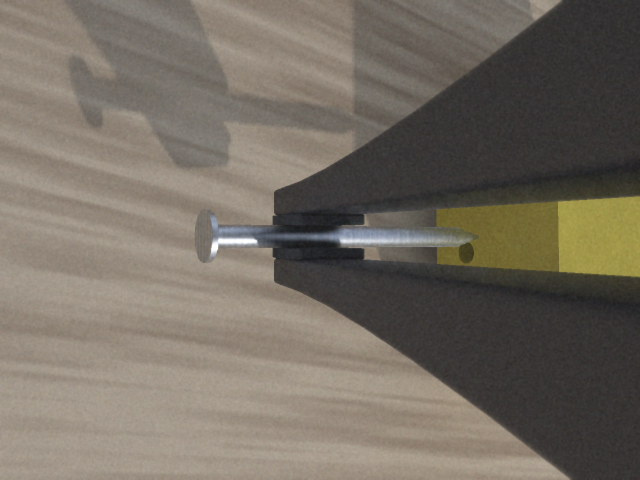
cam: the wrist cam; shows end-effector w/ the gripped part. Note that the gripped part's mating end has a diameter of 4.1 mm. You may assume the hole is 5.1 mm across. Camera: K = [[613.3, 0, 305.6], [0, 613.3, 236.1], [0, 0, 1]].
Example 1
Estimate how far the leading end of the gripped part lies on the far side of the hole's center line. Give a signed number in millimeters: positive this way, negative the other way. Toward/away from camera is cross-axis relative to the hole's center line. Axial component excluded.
-8.5
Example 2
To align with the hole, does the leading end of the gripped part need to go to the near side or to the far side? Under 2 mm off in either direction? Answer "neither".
far side
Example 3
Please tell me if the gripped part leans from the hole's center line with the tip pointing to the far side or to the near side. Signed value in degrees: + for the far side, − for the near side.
0
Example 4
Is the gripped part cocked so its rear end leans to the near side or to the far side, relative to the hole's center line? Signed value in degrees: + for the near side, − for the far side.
0
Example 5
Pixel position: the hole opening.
x=466, y=252
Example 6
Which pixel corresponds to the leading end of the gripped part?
x=477, y=237
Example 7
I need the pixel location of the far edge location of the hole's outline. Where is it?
x=458, y=252
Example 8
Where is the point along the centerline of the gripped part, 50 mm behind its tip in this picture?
x=273, y=236
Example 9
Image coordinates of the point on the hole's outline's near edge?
x=473, y=252
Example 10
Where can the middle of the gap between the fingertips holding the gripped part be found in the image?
x=302, y=236
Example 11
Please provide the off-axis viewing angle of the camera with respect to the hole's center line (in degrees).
46°
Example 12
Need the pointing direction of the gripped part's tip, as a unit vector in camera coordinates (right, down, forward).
[0.87, 0.00, 0.49]
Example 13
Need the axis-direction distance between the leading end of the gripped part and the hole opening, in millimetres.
4.6 mm
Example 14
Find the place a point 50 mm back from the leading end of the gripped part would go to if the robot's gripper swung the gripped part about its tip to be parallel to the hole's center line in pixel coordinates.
x=273, y=236
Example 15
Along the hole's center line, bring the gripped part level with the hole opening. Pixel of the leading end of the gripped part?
x=493, y=237
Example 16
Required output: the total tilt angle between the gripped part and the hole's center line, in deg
0°
